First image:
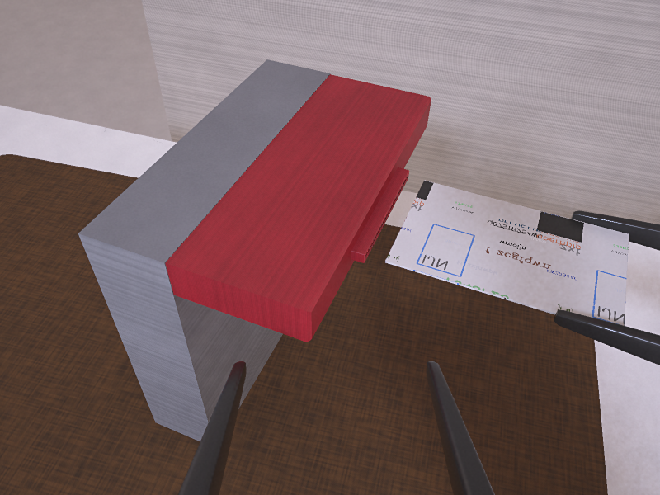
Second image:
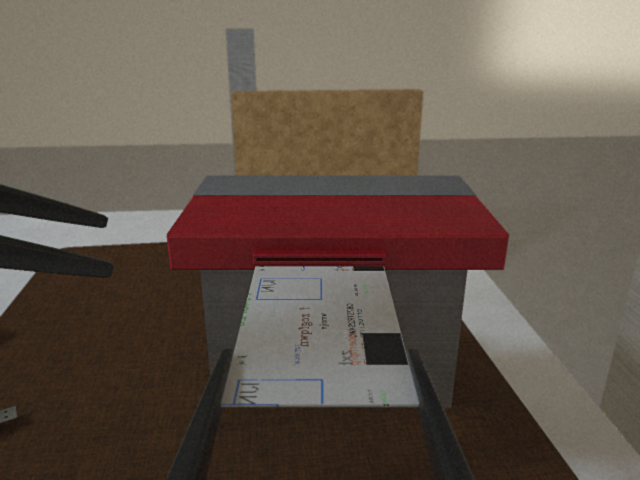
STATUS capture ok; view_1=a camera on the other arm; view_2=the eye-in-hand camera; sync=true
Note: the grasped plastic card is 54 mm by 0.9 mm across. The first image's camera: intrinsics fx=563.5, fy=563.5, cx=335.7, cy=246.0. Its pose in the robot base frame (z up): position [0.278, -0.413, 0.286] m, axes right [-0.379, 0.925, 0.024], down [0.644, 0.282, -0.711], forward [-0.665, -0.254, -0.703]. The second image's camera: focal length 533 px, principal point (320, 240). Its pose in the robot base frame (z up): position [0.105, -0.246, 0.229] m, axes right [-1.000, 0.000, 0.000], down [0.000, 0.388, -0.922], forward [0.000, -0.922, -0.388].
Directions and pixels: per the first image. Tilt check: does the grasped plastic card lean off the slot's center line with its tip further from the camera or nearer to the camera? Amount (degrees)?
0.3° nearer
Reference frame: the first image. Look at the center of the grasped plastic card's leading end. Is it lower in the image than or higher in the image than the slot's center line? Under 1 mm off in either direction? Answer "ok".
ok
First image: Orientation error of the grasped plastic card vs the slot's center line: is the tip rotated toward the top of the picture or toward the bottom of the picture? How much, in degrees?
0.1° up
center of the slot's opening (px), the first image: (388, 213)
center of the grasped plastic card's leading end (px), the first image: (406, 218)
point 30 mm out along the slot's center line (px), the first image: (459, 233)
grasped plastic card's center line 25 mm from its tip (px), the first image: (465, 235)
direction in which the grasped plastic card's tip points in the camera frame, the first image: [-0.93, -0.28, 0.25]
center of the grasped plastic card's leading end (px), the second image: (319, 267)
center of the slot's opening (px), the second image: (319, 259)
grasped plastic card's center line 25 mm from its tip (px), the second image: (319, 296)
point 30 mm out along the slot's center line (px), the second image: (319, 292)
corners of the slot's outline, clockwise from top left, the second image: (258, 258), (380, 258), (380, 261), (258, 261)
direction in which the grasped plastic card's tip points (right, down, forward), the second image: [0.00, -0.39, 0.92]
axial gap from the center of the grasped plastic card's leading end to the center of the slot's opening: 7.5 mm
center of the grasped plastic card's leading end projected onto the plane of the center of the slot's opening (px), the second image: (319, 259)
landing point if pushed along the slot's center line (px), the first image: (388, 213)
